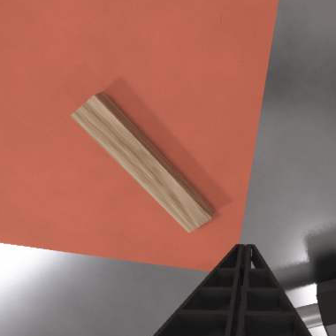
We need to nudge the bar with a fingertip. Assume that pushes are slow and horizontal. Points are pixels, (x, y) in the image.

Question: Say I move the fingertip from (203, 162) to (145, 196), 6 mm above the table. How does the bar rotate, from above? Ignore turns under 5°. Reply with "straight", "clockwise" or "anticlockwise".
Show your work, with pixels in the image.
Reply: In the image, it goes mostly left.
The center of mass is at (149, 167).
The push's line passes below the center of mass.
Pushing left, below the center of mass, turns it clockwise.
Answer: clockwise
